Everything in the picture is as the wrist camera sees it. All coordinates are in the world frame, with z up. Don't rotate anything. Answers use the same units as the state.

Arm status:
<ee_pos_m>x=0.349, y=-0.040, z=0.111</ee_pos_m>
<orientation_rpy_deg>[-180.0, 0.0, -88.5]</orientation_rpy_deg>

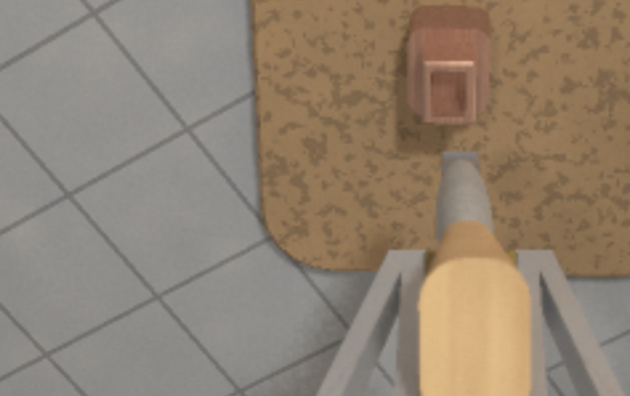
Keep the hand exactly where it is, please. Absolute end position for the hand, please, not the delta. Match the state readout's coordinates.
x=0.349, y=-0.040, z=0.111
